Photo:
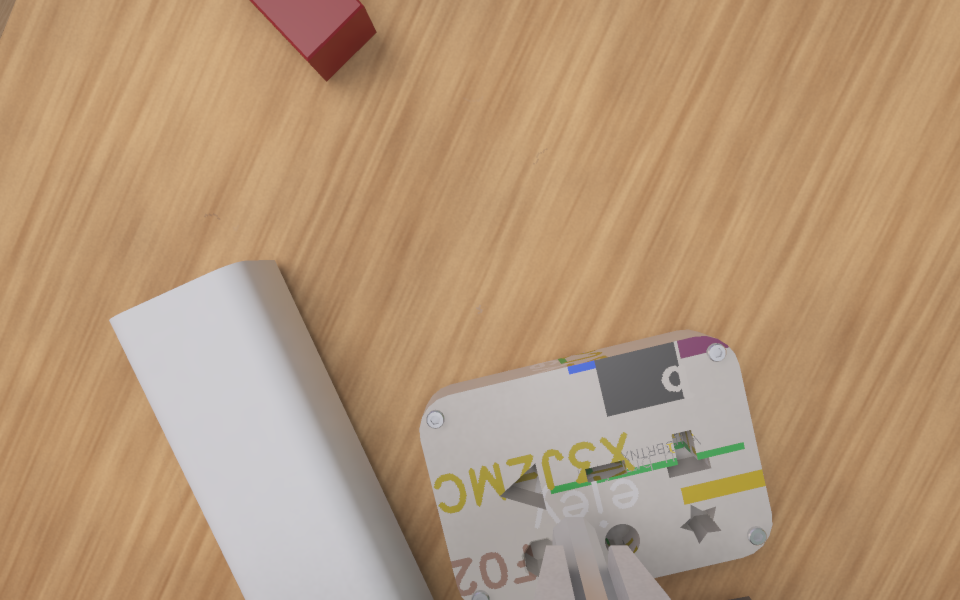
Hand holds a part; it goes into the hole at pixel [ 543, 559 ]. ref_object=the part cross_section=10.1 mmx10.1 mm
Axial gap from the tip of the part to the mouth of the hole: 22 mm
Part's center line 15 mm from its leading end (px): (582, 571)
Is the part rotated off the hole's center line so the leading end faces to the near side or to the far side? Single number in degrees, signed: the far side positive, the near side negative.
-6.1
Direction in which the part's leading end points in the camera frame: [0.00, -0.18, 0.98]
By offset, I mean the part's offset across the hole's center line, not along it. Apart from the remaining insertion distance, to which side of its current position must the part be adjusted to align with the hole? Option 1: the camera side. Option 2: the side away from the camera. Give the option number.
2
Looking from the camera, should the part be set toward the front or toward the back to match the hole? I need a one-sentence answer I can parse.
It should be set toward the back.
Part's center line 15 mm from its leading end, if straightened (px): (582, 564)
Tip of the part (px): (573, 536)
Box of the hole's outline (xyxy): [524, 539, 563, 578]
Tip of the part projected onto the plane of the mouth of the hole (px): (562, 502)
